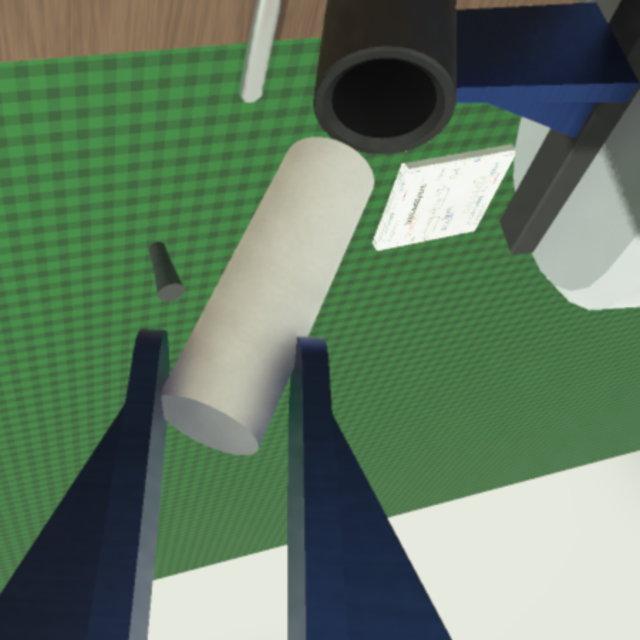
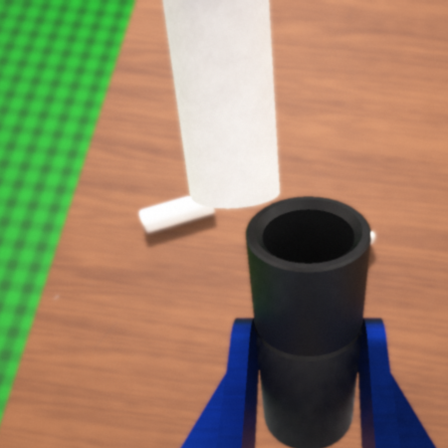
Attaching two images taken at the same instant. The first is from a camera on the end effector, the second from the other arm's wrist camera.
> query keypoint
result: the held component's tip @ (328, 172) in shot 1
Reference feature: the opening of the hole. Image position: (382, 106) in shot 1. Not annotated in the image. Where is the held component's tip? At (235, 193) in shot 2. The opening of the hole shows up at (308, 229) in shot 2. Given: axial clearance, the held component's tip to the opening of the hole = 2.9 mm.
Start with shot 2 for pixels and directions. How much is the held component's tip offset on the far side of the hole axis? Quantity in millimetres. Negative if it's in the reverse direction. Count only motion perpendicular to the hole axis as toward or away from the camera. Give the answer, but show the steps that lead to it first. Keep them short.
Shot 2: tip at (235, 193), hole at (308, 229)
Shot 1: tip at (328, 172), hole at (382, 106)
Let g be the gap along the axis, d the offset away from shot 2's camera, and s the offset to the right in shot 2
s ≈ -11.3 mm
In shot 2 it looks 5.7 mm out along the axis: 0.81 g + 0.58 d + 0.05 s = 5.7
In shot 1 it looks -7.5 mm across the axis (right is positive): -1.0 d + 0.07 s = -7.5
Solving: g = 2.9 mm, d = 6.7 mm
=> 6.7
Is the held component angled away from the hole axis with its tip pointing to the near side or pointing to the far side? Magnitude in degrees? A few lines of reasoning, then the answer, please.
If it were straight, the held component would be seen about 58° from end-on
It's seen about 73° from end-on
Its rear end leans 73 - 58 = 15° to the far side, so its tip points to the near side
=> Near side, 15°
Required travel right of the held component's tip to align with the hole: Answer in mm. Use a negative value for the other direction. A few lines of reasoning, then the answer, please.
Tip at (235, 193), hole at (308, 229)
Gap along the axis ≈ 2.9 mm
Pushed straight in, it lands at (237, 208)
Its miss has a component of 70.1 px left
Scale that way ≈ 6.19 px/mm
Offset = 70.1 / 6.19 = 11.3 mm
=> 11.3
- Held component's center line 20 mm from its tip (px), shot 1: (281, 271)
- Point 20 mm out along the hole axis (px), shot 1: (375, 215)
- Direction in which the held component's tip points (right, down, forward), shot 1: [0.41, -0.79, 0.45]
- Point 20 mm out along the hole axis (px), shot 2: (308, 104)
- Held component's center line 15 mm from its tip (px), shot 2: (225, 95)
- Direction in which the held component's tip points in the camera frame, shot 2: [0.03, 0.88, 0.48]
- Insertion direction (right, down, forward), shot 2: [0.00, 0.72, 0.69]
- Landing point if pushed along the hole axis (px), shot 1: (330, 159)
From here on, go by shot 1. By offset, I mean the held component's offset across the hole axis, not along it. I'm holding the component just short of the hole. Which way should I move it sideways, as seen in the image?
Right.
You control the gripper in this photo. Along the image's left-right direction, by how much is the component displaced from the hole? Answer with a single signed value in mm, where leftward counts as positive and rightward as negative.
+7.0 mm
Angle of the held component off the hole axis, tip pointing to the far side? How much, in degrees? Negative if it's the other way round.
0
